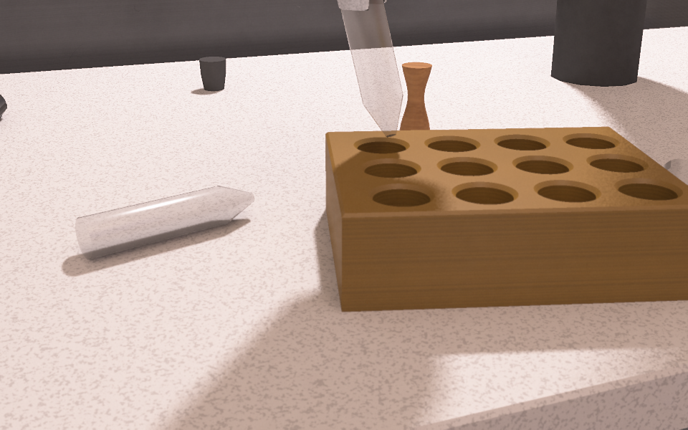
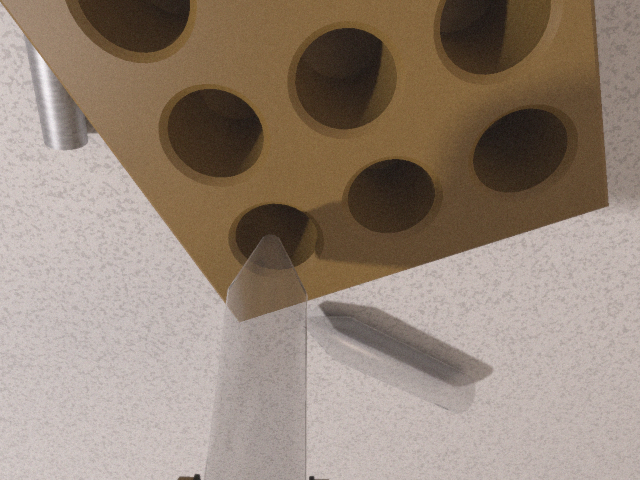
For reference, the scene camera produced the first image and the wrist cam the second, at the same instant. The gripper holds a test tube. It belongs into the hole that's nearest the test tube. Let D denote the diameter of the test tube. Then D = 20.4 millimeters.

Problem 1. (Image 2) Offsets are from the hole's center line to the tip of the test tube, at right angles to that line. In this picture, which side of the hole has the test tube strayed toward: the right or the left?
It has strayed toward the left.

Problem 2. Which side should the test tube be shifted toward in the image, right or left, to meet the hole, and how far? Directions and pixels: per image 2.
Right, 2 mm

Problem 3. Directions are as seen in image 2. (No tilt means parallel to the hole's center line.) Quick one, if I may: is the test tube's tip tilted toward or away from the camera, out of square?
Toward

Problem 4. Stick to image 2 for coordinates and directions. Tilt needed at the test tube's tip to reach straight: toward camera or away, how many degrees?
Away, 14°

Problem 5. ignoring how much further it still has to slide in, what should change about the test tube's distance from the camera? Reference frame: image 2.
make it farther

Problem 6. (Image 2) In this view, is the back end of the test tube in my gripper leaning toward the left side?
No
